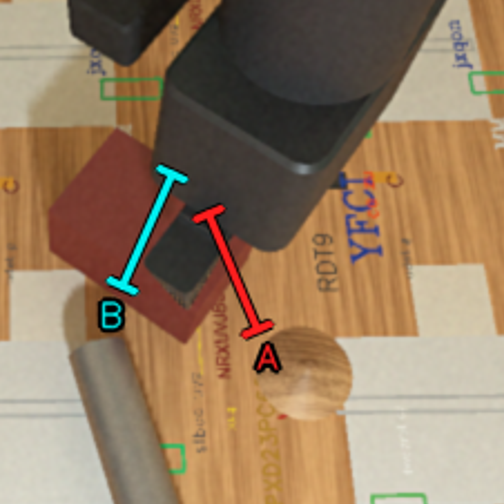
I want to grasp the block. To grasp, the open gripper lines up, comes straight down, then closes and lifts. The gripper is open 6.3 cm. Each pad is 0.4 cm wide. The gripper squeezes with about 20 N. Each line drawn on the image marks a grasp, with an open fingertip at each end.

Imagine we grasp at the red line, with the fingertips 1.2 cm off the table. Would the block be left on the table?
Yes.
